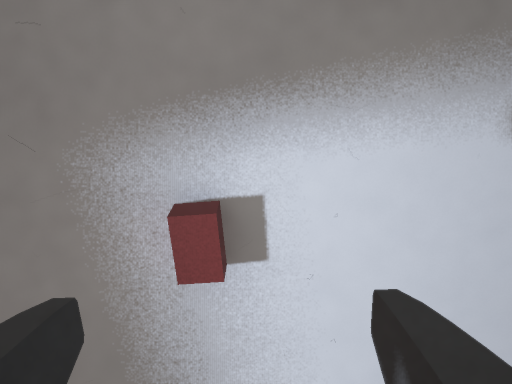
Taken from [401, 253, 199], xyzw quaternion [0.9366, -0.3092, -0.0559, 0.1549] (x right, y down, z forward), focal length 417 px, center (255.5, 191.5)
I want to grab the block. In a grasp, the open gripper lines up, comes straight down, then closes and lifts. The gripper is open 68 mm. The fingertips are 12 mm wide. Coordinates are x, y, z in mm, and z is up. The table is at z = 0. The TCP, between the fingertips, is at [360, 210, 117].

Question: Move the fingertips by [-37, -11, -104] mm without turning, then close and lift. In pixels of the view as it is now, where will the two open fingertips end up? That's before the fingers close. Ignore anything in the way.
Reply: [129, 242] and [266, 238]

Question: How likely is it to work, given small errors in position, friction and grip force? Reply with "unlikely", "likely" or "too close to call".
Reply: likely

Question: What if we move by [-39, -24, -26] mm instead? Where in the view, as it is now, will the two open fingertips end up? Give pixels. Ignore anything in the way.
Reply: [80, 377] and [287, 373]

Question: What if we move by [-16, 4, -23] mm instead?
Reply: [64, 285] and [296, 279]

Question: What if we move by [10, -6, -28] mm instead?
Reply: [157, 259] and [387, 252]

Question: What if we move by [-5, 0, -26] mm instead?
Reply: [103, 273] and [334, 267]

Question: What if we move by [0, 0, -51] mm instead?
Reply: [139, 229] and [334, 223]

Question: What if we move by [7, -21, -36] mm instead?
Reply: [186, 284] and [395, 279]
